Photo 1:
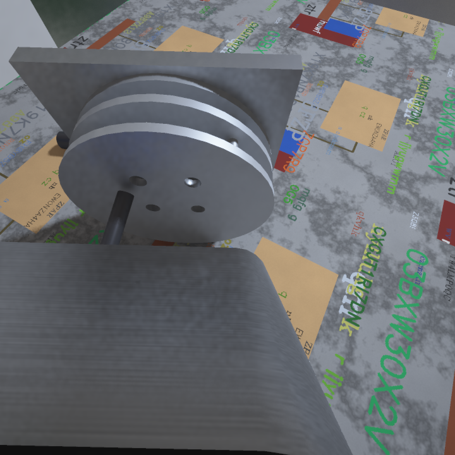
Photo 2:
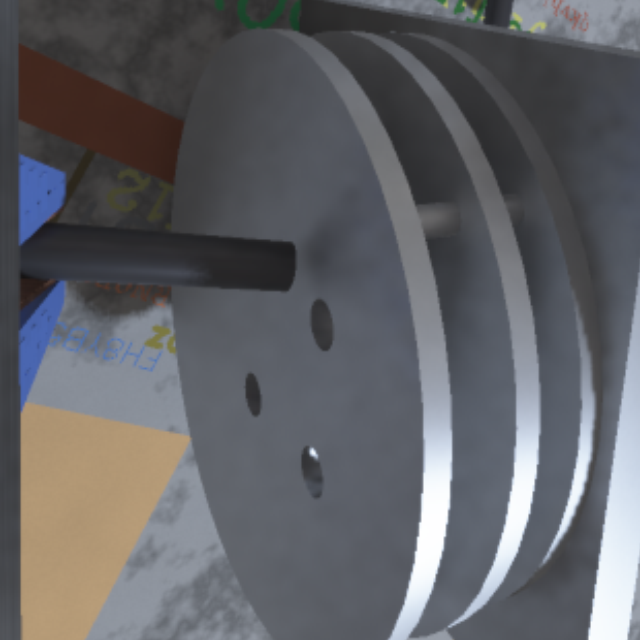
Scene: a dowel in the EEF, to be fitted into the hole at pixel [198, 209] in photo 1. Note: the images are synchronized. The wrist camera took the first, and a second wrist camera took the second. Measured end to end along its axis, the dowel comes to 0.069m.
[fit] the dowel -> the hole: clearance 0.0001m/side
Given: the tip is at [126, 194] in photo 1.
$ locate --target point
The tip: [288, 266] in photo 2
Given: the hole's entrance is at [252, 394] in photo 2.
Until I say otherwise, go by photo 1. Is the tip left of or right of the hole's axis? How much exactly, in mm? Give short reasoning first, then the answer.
Tip at [126, 194], hole at [198, 209]
Gap along the axis ≈ 3.0 mm
Pushed straight in, it lands at [127, 188]
Its miss has a component of 72.7 px left
Scale that way ≈ 2.03 px/mm
Offset = 72.7 / 2.03 = 35.8 mm
So: 35.8 mm left
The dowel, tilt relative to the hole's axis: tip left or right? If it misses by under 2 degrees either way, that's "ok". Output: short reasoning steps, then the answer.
Tip at [126, 194]
20 mm back along its center line: [112, 234]
If it were straight, that would be at [116, 233]
The difference has a component of 5.2 px left
At about 2.46 px/mm, that's 5.2 / 2.46 = 2.1 mm
Its tail end leans asin(2.1 / 20) = 6° that way, so its tip points right
So: right
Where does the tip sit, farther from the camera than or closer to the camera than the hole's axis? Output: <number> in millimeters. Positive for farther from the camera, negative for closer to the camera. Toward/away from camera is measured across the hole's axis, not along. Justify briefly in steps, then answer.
Photo 1: tip at [126, 194], hole at [198, 209]
Photo 2: tip at [288, 266], hole at [252, 394]
Let g be the gap along the axis, d the offset away from photo 1's camera, and s the offset to the right in photo 1
s ≈ -35.8 mm
In photo 1 it looks -3.8 mm out along the axis: 0.88 g + 0.47 d + 0.07 s = -3.8
In photo 2 it looks -16.9 mm across the axis (down is positive): -0.76 d + 0.65 s = -16.9
Solving: g = 3.0 mm, d = -8.4 mm
So: -8.4
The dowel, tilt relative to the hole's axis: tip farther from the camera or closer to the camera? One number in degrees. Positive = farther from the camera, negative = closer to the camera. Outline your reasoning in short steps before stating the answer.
If it were straight, the dowel would be seen about 61° from end-on
It's seen about 73° from end-on
Its tail end leans 73 - 61 = 12° farther from the camera, so its tip points closer to the camera
So: -12
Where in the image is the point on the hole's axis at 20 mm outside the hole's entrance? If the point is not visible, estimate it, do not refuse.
[195, 243]
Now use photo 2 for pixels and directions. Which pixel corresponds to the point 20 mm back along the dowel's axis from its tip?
[152, 257]
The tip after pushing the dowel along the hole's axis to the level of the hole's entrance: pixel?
[306, 263]
